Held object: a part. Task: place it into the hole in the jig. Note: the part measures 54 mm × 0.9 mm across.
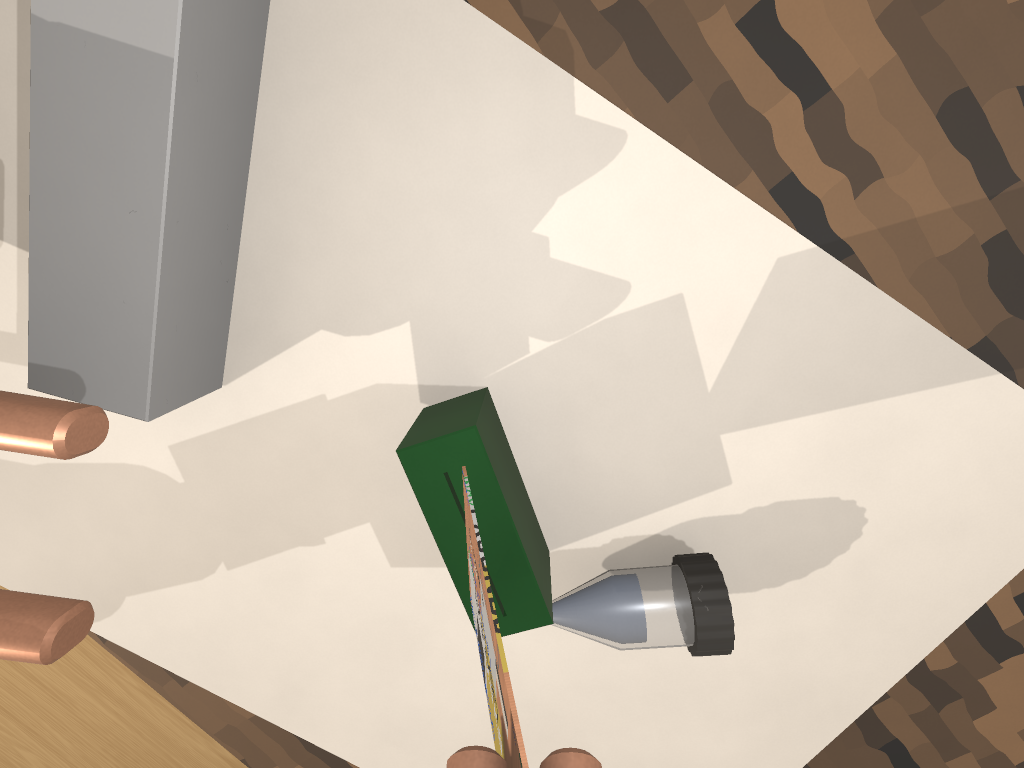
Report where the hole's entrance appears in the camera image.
(476, 547)
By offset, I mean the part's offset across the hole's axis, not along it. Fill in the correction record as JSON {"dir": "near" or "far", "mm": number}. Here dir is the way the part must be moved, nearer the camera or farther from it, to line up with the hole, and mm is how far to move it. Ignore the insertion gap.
{"dir": "far", "mm": 9.7}
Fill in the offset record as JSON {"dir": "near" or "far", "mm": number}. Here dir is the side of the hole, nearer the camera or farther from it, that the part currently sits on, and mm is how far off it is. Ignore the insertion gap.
{"dir": "near", "mm": 9.7}
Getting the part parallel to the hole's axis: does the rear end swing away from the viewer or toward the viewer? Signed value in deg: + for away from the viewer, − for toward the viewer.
-12
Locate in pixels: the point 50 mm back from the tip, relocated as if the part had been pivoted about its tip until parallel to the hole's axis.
(438, 676)
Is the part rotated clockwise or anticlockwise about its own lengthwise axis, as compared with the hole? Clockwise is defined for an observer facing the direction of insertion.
clockwise
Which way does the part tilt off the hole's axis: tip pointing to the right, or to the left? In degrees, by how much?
left, 17 degrees
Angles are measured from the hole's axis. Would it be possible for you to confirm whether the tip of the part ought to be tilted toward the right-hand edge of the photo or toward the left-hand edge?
It ought to be tilted toward the right-hand edge.
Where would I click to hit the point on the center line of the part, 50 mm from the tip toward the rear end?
(500, 715)
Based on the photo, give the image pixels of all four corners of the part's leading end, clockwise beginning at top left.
(462, 470), (465, 469), (472, 595), (470, 596)
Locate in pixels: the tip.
(467, 538)
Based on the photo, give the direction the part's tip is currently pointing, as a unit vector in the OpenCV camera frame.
[-0.19, -0.51, 0.84]
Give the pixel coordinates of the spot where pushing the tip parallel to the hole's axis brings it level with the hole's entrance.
(472, 518)
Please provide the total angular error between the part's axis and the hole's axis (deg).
21 degrees
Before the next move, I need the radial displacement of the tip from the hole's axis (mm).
10.2 mm
